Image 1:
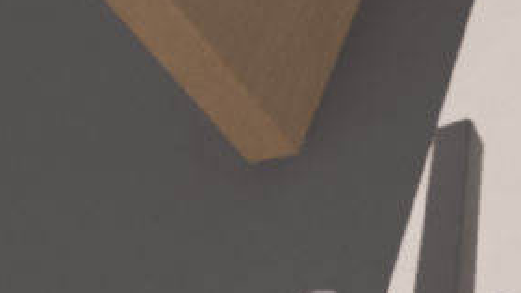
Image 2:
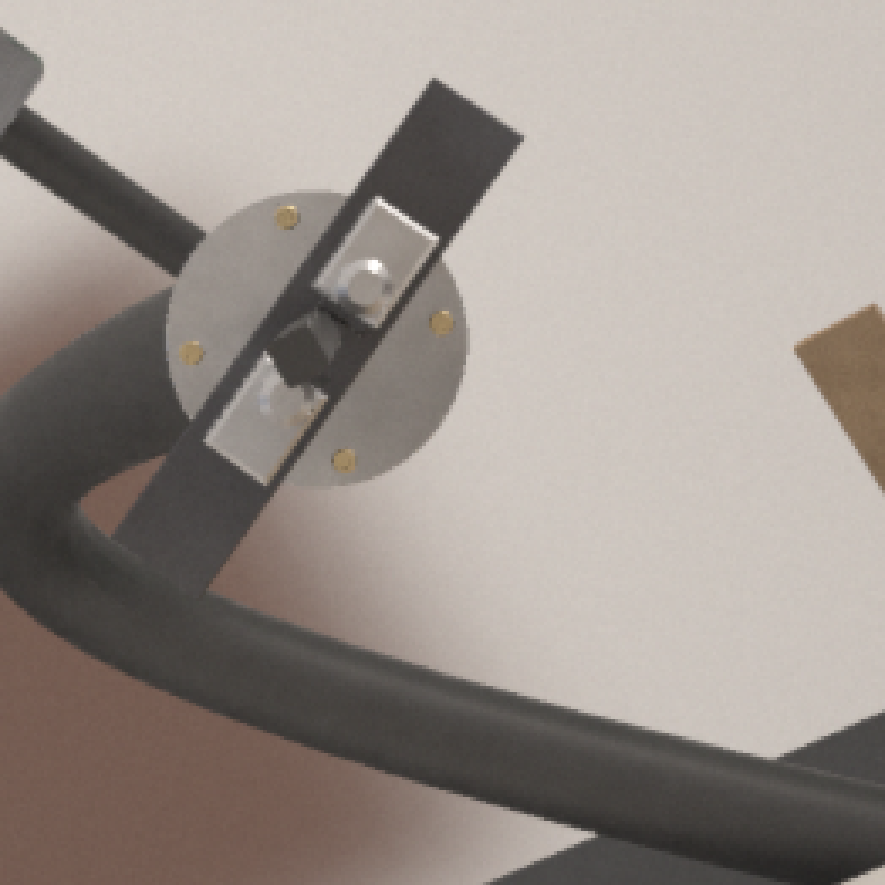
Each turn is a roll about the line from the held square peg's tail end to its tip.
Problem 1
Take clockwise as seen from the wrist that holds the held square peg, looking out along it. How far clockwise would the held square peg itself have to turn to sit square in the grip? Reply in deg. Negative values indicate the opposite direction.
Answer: 24.9
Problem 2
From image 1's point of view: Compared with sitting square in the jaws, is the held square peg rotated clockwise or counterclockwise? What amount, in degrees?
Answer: Counterclockwise, 24.9 deg
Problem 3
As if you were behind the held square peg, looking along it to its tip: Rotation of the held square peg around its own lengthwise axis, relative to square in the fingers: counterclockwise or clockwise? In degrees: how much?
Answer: Counterclockwise, 24.9 deg
